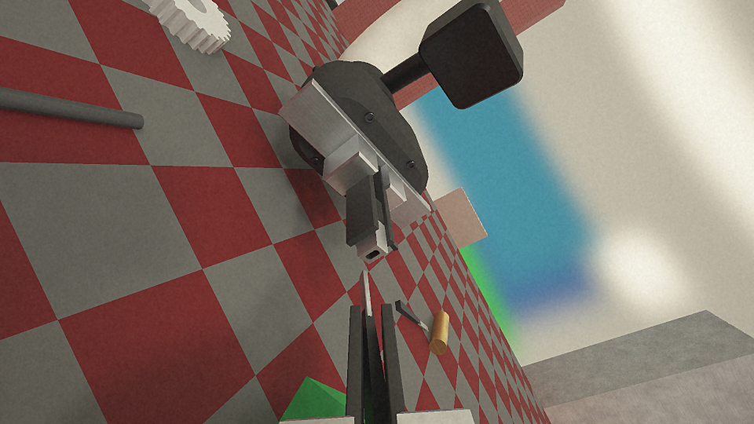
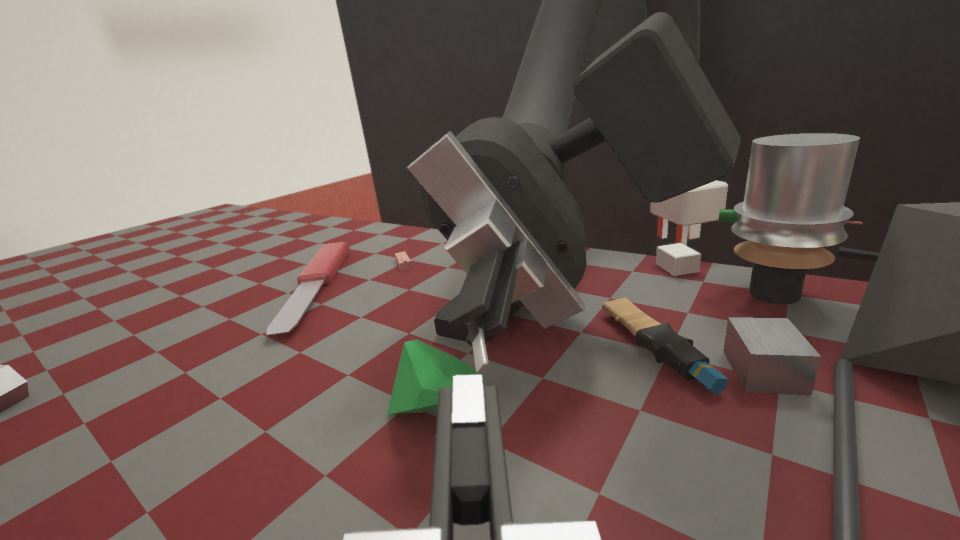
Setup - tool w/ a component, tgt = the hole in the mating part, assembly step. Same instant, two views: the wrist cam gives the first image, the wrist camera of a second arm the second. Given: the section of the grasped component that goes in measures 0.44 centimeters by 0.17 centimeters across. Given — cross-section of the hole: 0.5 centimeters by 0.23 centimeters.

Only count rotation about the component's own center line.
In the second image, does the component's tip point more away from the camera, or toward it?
Toward
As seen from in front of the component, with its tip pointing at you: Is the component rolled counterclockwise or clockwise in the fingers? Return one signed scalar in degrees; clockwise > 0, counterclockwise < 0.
-20
